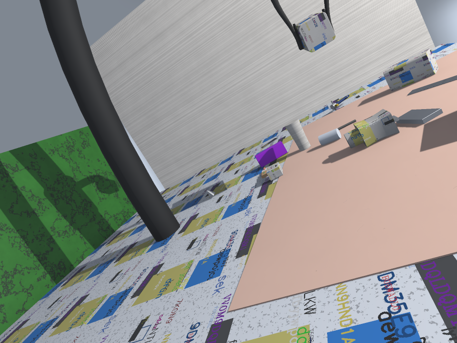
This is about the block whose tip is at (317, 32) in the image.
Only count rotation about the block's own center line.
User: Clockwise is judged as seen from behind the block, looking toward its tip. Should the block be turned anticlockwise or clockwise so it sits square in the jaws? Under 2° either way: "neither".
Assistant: anticlockwise
